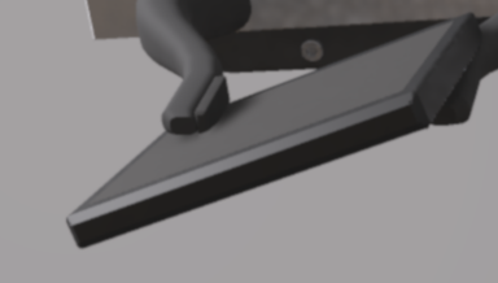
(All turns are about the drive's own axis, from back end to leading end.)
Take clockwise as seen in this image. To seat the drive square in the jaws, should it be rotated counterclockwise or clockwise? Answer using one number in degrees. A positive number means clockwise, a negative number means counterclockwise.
18
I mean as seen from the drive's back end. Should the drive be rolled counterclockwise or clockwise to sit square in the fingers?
counterclockwise
